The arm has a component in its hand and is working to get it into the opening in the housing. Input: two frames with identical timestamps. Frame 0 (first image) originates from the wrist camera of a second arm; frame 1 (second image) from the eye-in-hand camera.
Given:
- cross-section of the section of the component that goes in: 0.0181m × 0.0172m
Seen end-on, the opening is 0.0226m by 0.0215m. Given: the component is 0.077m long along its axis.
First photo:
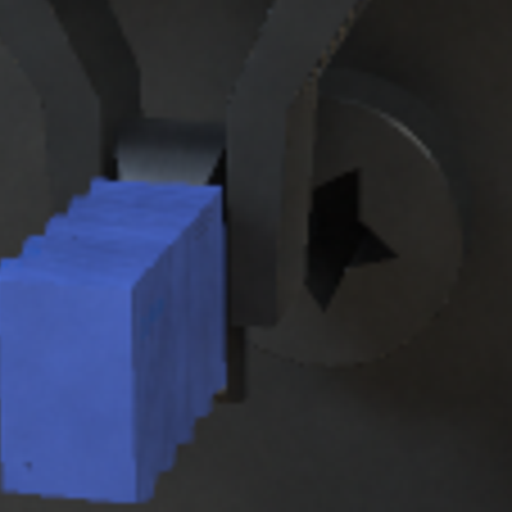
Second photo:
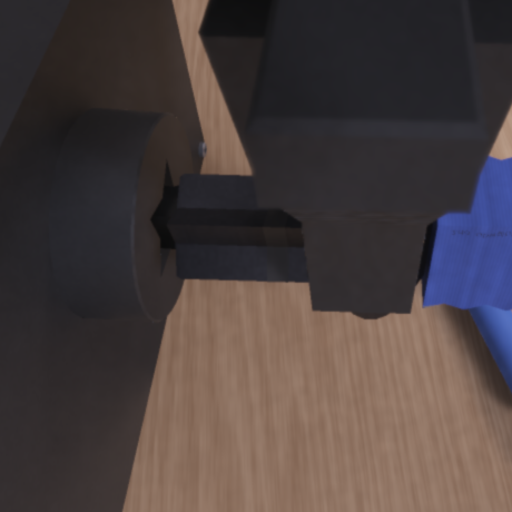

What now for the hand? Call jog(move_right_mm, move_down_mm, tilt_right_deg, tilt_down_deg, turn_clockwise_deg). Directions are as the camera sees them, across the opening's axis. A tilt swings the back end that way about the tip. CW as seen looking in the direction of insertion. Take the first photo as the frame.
jog(8.6, 8.2, 0, 3, -4)
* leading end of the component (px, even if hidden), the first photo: x=246, y=185
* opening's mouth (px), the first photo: x=316, y=233
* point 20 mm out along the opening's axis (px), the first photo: x=285, y=285
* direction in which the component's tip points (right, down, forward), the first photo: [0.25, -0.17, 0.95]
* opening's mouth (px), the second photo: x=169, y=217
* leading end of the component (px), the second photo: x=183, y=226
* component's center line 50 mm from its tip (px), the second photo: x=468, y=234
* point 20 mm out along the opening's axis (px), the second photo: x=272, y=224
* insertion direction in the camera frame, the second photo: [-1.00, -0.06, -0.03]
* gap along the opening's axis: 6 mm
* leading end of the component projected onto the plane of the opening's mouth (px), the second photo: x=149, y=224
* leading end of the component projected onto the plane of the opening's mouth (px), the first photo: x=256, y=172
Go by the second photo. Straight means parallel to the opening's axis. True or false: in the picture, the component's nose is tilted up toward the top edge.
False
